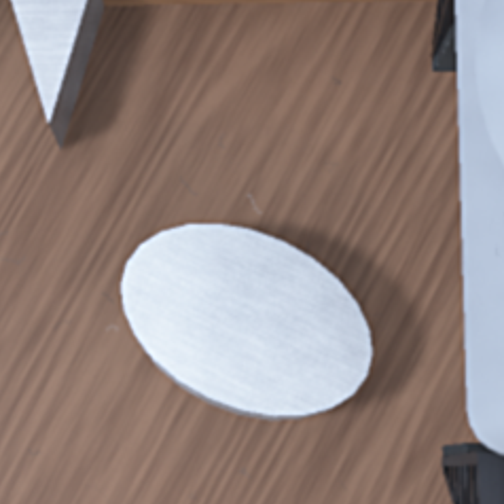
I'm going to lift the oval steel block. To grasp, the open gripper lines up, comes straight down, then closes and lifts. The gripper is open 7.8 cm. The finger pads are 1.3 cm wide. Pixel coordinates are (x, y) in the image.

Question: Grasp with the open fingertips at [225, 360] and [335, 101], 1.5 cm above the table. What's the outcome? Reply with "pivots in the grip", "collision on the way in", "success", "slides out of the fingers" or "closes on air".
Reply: collision on the way in
